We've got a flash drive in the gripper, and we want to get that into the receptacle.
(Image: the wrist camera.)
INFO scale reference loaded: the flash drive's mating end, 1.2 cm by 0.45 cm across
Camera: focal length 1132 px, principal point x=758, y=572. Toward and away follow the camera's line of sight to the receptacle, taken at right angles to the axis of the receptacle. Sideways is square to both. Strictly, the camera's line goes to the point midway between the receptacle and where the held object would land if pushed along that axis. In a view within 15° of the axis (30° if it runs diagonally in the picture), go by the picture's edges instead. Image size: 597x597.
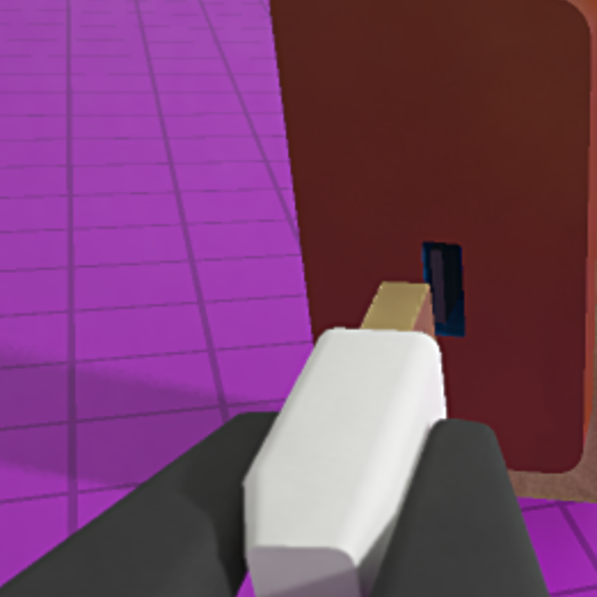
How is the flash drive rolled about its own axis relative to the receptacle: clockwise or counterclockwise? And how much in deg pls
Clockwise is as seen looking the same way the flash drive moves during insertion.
2 degrees counterclockwise
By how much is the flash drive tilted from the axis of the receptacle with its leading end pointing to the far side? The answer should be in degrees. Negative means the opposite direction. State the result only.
-1
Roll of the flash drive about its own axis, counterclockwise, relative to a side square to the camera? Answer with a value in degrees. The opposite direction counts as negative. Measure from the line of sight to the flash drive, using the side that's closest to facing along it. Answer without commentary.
+24
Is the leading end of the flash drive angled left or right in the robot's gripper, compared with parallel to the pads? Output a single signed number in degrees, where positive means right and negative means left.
-1
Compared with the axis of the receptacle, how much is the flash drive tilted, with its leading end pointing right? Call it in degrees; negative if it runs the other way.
-4
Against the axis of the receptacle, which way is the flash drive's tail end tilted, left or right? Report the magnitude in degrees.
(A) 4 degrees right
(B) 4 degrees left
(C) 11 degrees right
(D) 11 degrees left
A
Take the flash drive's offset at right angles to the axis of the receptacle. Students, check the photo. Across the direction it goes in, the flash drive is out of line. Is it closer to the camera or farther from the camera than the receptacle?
Closer
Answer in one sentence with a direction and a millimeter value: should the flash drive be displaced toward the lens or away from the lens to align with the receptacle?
It should be displaced 10.3 mm away from the lens.
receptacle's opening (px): x=444, y=290
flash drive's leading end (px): x=412, y=339
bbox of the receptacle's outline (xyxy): [421, 240, 465, 337]
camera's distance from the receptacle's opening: 15.3 cm
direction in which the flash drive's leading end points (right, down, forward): [-0.06, -0.62, 0.78]
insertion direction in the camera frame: [-0.02, -0.58, 0.81]
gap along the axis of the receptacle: 34.7 mm
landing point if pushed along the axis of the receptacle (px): x=477, y=221
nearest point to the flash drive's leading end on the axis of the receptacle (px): x=373, y=420
